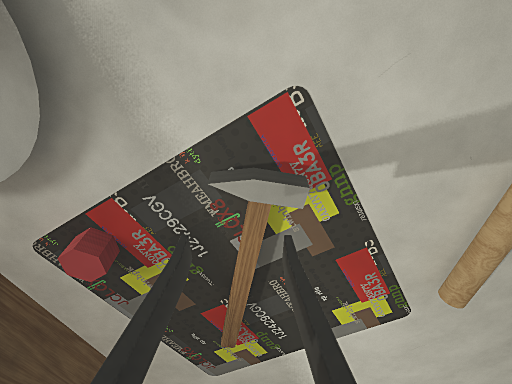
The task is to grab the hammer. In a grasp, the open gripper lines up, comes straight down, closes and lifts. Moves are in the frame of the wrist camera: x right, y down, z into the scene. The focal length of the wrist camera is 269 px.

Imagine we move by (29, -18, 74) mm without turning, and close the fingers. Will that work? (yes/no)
yes
